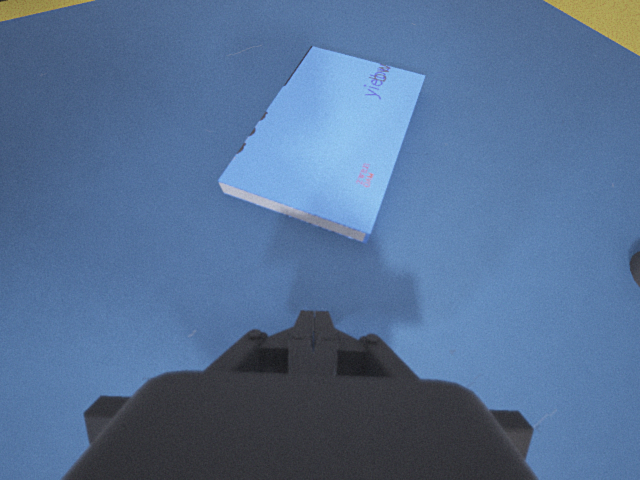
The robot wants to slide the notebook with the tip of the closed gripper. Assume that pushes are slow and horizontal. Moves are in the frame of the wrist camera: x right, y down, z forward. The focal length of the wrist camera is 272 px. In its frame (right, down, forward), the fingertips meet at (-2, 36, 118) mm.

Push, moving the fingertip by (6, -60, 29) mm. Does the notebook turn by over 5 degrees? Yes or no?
No

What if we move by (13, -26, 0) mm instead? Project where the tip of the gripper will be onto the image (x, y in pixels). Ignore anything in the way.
(343, 262)

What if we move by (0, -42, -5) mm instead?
(314, 224)

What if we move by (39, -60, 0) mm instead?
(404, 182)
